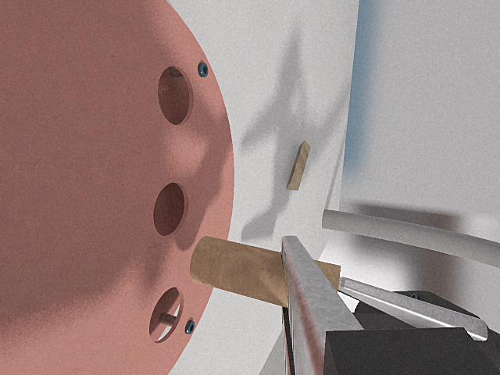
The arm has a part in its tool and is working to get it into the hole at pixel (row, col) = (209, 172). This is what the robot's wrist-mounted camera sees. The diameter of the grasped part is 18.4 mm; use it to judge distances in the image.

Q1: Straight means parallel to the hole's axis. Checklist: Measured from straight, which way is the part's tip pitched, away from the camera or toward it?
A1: The tip is pitched 5° toward the camera.

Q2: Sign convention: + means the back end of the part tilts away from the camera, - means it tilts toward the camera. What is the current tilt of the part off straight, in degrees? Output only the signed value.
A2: +5

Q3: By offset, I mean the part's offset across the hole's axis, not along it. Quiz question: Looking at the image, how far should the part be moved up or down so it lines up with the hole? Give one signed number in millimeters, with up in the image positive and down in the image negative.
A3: +16 mm

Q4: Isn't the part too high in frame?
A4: No

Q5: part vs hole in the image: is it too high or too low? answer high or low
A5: low

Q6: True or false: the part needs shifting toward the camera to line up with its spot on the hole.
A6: True

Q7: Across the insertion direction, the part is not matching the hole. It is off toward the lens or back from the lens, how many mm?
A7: Back from the lens, 12 mm.

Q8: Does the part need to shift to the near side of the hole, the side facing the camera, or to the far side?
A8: near
